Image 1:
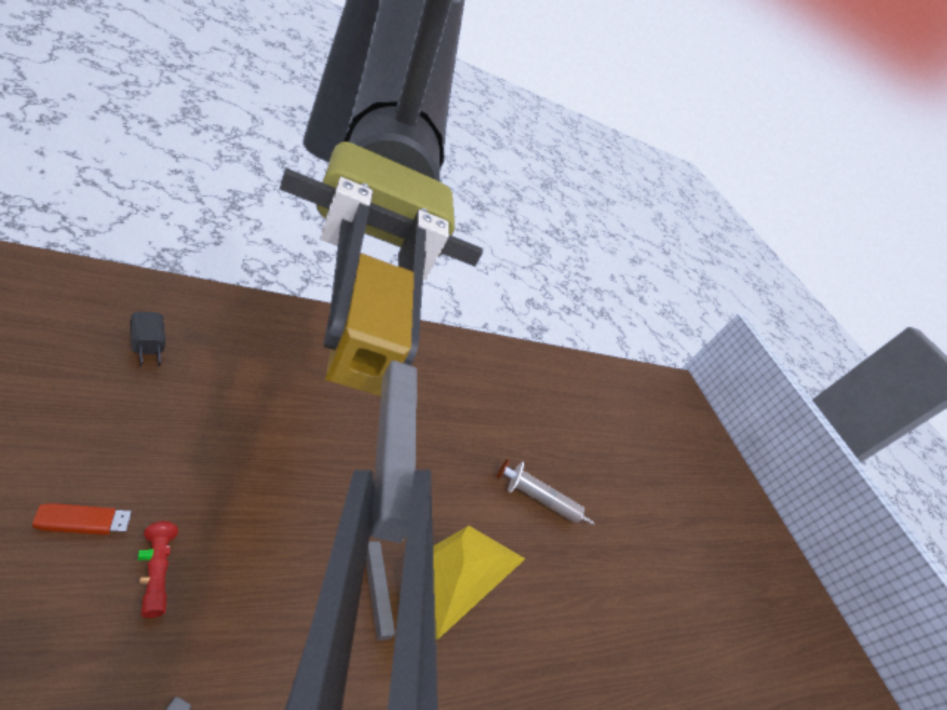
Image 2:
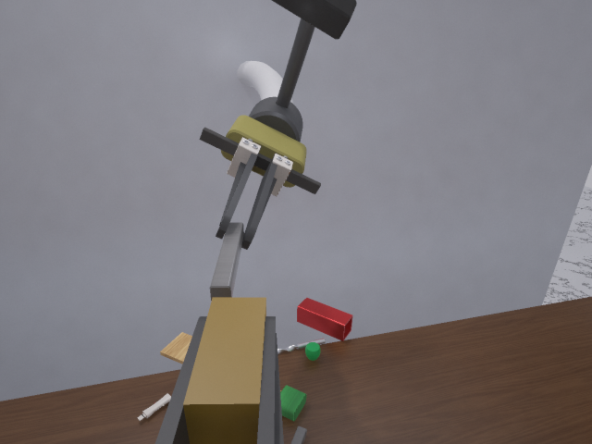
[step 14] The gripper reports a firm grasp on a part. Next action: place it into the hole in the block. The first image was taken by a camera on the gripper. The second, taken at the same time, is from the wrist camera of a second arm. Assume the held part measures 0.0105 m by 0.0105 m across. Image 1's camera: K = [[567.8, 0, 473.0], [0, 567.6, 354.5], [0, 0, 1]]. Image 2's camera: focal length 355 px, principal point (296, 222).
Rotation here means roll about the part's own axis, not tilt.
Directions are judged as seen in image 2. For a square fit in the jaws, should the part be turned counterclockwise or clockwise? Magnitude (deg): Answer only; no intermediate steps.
25° clockwise
